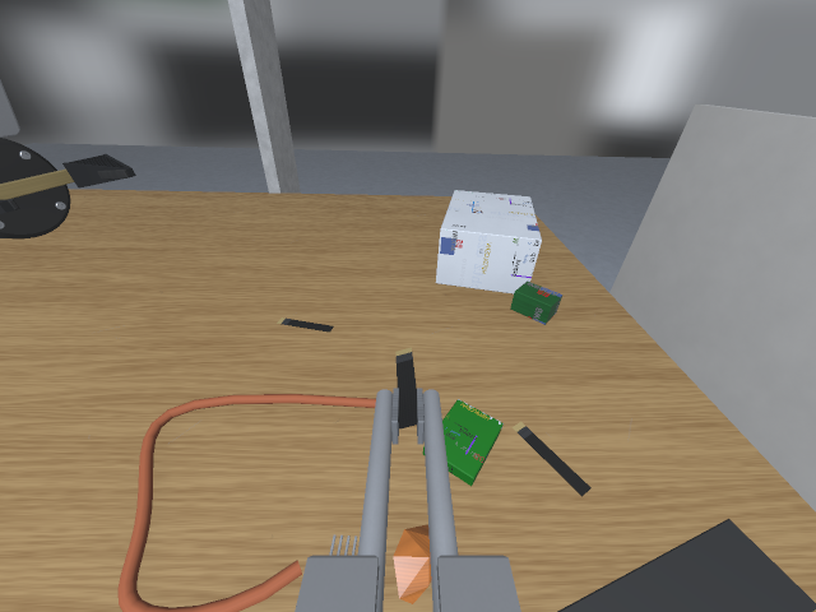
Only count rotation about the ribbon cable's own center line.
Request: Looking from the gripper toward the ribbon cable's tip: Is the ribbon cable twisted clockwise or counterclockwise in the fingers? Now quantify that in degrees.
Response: Counterclockwise, 16°
